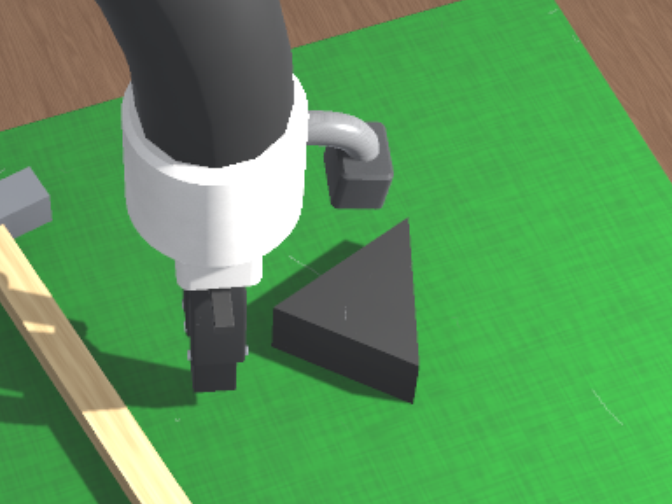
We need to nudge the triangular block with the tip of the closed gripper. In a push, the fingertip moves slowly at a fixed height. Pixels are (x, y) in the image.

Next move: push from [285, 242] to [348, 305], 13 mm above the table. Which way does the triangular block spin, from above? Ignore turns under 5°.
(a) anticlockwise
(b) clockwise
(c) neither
c
